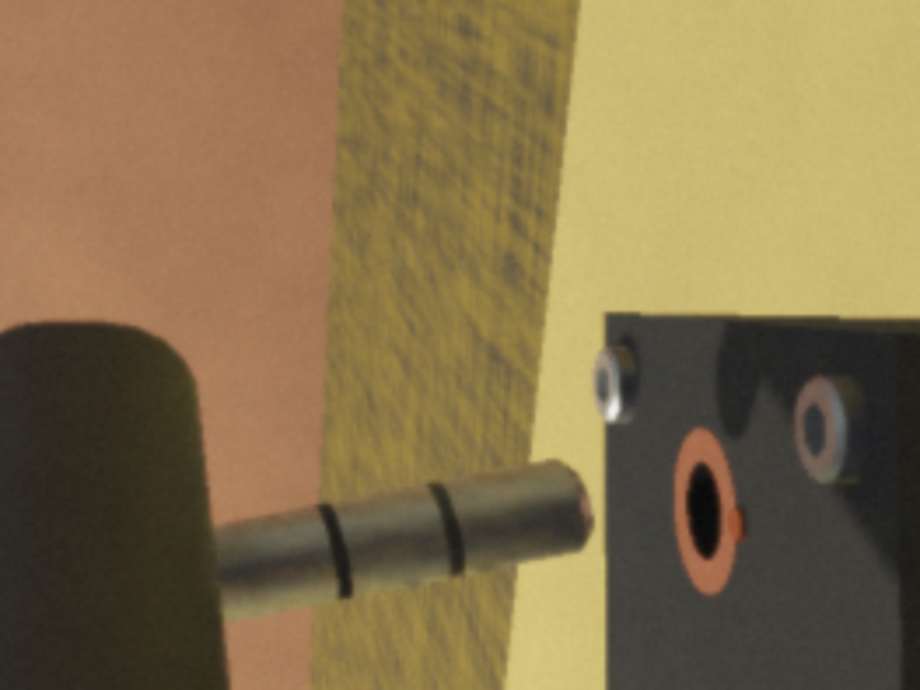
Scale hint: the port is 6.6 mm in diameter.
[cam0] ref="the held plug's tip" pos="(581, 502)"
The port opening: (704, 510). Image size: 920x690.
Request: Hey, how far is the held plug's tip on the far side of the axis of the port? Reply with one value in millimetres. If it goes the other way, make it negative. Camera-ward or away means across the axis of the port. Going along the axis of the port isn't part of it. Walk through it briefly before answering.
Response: Tip at (581, 502), port at (704, 510)
Gap along the axis ≈ 8.5 mm
Pushed straight in, it lands at (710, 505)
Its miss has a component of 6.4 px closer to the camera
Scale that way ≈ 5.59 px/mm
Offset = 6.4 / 5.59 = 1.1 mm
Final answer: -1.1
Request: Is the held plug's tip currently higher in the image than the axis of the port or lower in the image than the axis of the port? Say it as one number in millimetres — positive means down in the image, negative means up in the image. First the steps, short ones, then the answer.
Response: Tip at (581, 502), port at (704, 510)
Gap along the axis ≈ 8.5 mm
Pushed straight in, it lands at (710, 505)
Its miss has a component of 5.7 px up in the image
Scale that way ≈ 15.26 px/mm
Offset = 5.7 / 15.26 = 0.4 mm
Final answer: -0.4
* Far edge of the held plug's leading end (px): (571, 502)
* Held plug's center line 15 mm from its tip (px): (361, 545)
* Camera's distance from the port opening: 12.2 cm
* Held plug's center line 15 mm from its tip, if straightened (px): (355, 497)
